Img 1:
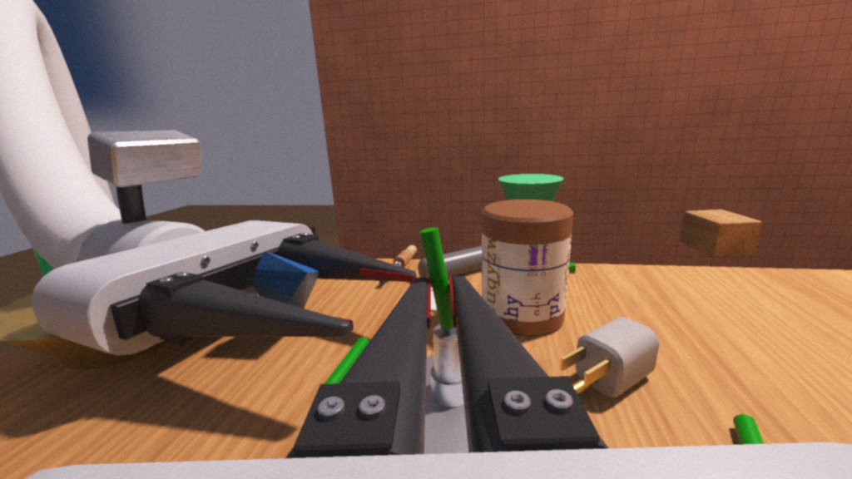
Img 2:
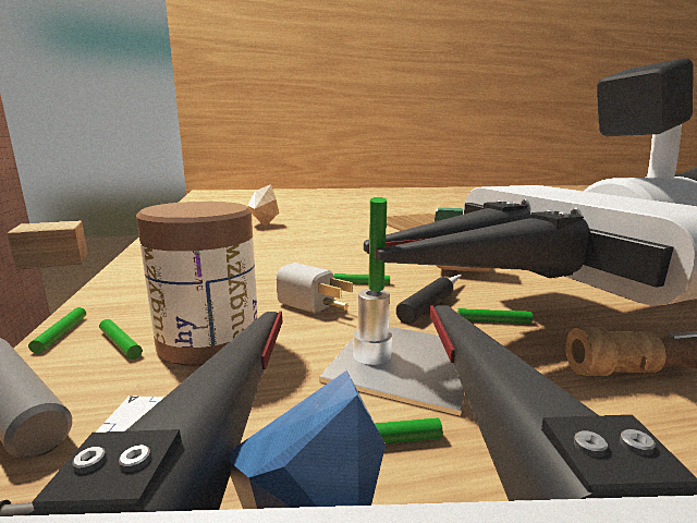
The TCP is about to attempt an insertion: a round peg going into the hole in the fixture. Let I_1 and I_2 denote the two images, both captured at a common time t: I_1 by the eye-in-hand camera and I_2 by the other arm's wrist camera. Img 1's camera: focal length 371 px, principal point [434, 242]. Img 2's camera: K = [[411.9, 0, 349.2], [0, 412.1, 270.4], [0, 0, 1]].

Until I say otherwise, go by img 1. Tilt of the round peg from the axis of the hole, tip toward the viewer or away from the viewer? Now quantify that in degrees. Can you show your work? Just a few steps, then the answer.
If it were straight, the round peg would be seen about 59° from end-on
It's seen about 65° from end-on
Its upper end leans 65 - 59 = 6° away from the viewer, so its tip points toward the viewer
So: 6° toward
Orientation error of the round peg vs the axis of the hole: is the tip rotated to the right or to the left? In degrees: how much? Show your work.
Tip at [448, 325]
30 mm back along its center line: [435, 262]
If it were straight, that would be at [446, 263]
The difference has a component of 11.4 px to the left
At about 2.34 px/mm, that's 11.4 / 2.34 = 4.9 mm
Its upper end leans asin(4.9 / 30) = 9° that way, so its tip points to the right
So: 9° right
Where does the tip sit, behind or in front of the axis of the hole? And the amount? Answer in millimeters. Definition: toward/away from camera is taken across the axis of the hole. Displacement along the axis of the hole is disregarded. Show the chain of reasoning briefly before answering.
Img 1: tip at [448, 325], hole at [449, 330]
Img 2: tip at [376, 287], hole at [374, 293]
Let g be the gap along the axis, d the offset away from img 1's camera, and s the offset to the right in img 1
s ≈ -0.4 mm
In img 1 it looks 2.1 mm out along the axis: 0.85 g + 0.52 d = 2.1
In img 2 it looks 0.9 mm across the axis (right is positive): -0.9 d - 0.43 s = 0.9
Solving: g = 3.0 mm, d = -0.8 mm
So: 0.8 mm in front
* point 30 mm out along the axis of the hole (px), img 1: [447, 268]
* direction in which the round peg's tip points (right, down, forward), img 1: [0.20, 0.96, 0.22]
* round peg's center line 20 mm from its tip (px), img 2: [377, 250]
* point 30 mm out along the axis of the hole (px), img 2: [376, 233]
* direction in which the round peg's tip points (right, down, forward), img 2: [0.01, 0.88, 0.47]
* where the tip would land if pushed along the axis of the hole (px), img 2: [376, 293]
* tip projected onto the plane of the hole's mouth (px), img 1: [449, 331]
